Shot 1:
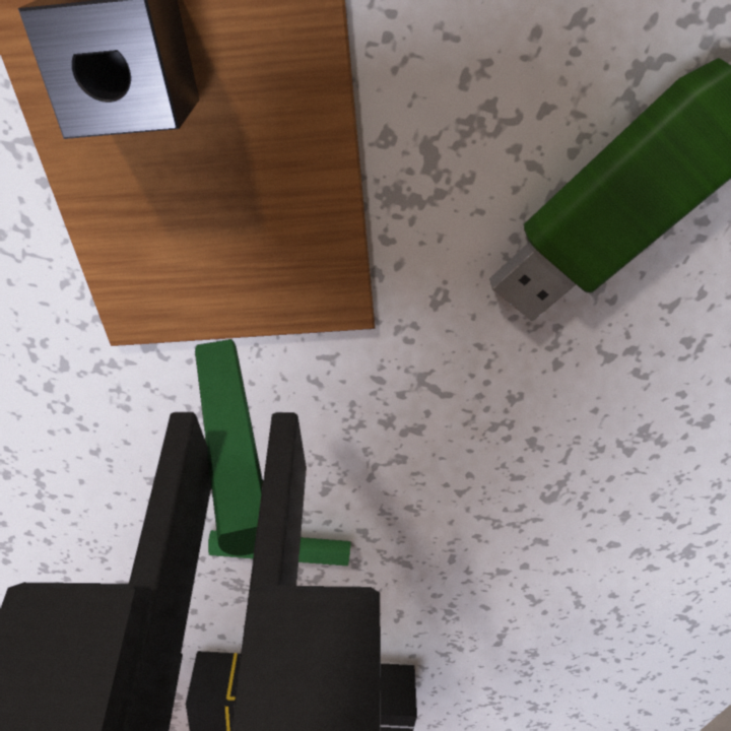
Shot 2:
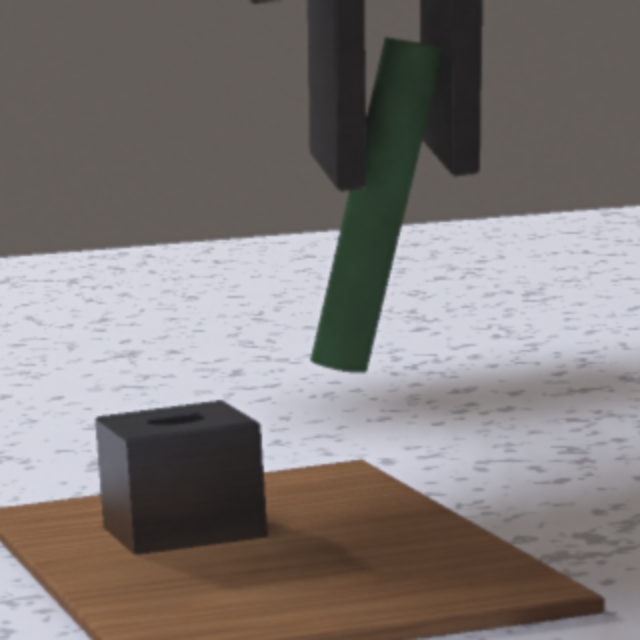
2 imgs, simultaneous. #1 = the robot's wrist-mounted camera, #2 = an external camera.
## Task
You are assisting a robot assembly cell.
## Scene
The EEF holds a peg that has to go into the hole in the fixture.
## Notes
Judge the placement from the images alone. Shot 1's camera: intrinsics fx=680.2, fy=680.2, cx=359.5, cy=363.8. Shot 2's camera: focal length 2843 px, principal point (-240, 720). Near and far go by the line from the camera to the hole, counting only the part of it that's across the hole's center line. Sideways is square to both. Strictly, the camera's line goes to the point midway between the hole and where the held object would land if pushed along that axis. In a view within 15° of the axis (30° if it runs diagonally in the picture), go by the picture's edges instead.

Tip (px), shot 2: (338, 365)
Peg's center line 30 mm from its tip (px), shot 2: (396, 119)
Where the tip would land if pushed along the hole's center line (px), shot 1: (228, 311)
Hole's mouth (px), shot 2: (175, 418)
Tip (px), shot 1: (215, 350)
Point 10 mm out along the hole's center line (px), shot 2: (170, 346)
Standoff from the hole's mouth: 12 mm
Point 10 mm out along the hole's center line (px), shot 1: (78, 91)
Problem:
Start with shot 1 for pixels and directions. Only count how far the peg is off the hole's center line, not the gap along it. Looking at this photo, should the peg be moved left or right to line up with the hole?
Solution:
It should be moved left.
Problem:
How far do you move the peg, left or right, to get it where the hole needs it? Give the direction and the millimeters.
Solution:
35 mm left
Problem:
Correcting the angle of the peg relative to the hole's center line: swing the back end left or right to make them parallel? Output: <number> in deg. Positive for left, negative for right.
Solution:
15
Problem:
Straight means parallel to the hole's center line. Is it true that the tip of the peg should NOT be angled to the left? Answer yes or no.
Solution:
yes
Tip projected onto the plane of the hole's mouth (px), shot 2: (344, 465)
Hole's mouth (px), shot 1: (101, 72)
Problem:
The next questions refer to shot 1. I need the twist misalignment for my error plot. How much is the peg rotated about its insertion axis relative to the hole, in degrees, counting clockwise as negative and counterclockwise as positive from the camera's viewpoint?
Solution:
-4°
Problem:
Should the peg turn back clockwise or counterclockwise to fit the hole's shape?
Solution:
counterclockwise
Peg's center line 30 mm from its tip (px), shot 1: (237, 485)
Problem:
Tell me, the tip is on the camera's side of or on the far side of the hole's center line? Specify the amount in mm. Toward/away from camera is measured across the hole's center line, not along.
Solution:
Far side, 26 mm
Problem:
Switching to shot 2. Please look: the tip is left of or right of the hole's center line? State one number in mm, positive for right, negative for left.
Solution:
21
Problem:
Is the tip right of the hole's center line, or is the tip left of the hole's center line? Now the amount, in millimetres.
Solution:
Right, 21 mm
